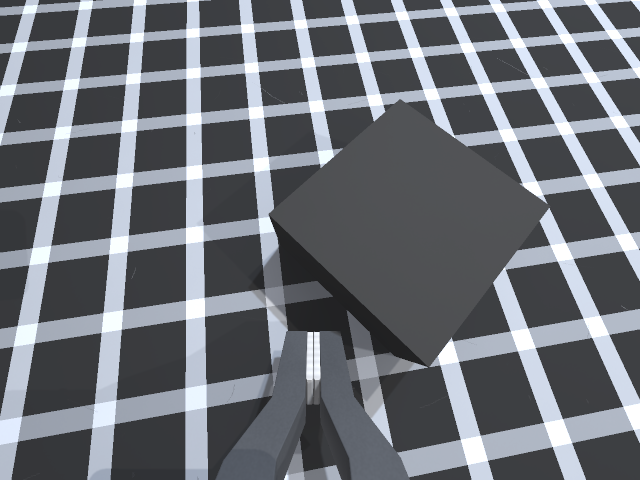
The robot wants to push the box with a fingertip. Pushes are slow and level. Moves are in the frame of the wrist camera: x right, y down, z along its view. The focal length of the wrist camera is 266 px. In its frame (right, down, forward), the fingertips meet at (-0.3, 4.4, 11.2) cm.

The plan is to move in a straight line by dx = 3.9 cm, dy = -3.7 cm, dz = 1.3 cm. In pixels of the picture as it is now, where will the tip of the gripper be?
(397, 254)

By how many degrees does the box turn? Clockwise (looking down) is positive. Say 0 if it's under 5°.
-20
